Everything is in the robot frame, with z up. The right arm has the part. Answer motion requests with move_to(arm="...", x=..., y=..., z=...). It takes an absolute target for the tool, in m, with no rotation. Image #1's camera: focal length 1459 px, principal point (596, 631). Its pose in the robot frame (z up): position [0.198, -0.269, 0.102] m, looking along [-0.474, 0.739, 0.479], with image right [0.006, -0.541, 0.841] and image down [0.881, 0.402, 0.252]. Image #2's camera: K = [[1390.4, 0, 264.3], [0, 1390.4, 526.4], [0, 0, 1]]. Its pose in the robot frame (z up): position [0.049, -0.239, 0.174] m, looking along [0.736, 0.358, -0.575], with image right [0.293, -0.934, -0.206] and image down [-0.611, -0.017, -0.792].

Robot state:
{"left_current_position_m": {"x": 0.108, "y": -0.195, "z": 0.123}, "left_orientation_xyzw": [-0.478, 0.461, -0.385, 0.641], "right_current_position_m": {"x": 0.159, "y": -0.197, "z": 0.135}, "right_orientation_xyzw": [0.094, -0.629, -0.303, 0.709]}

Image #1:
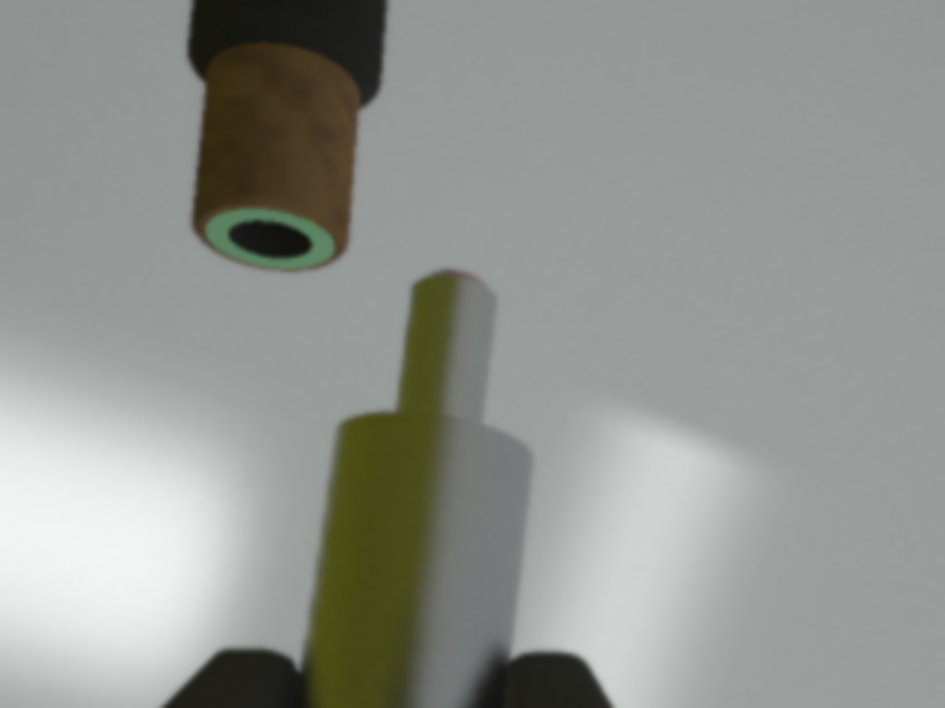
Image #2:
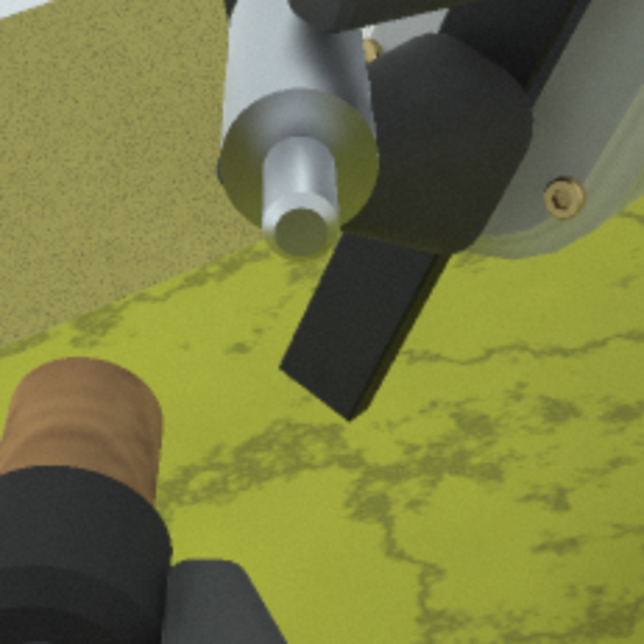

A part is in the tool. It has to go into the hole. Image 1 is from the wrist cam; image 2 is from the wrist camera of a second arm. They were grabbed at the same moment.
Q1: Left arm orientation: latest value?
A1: [-0.478, 0.461, -0.385, 0.641]
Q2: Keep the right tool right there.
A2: move_to(arm="right", x=0.159, y=-0.197, z=0.135)
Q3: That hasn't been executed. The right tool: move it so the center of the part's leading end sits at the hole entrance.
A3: move_to(arm="right", x=0.148, y=-0.182, z=0.127)
